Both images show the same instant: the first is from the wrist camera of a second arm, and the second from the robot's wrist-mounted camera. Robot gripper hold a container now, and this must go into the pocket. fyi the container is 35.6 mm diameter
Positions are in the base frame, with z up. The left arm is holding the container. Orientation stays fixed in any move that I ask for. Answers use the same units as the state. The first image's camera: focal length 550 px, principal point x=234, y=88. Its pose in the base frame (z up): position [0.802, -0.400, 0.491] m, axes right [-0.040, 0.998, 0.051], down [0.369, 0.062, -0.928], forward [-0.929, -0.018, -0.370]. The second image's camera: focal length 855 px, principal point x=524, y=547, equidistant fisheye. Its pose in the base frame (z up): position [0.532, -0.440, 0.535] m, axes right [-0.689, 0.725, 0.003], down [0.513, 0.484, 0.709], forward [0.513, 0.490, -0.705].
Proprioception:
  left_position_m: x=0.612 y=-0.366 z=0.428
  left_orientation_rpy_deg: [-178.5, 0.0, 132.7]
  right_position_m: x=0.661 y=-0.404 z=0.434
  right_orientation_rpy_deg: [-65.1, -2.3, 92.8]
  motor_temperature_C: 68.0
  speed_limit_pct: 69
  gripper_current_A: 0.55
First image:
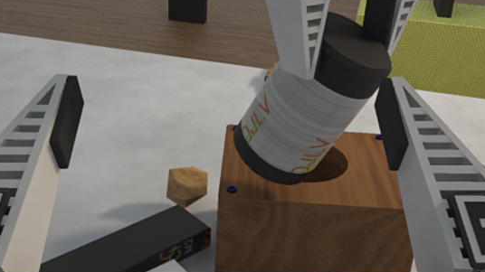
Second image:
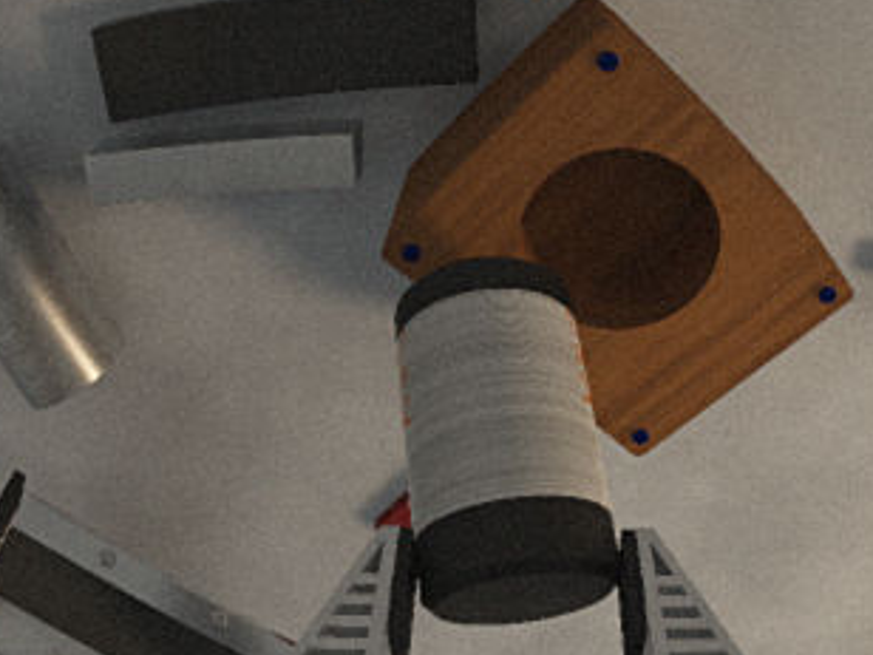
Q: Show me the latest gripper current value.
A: 0.55 A
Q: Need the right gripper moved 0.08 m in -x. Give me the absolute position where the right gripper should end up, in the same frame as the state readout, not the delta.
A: x=0.581 y=-0.404 z=0.434
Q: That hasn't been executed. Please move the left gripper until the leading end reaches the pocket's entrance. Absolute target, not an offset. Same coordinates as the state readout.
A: x=0.587 y=-0.350 z=0.413
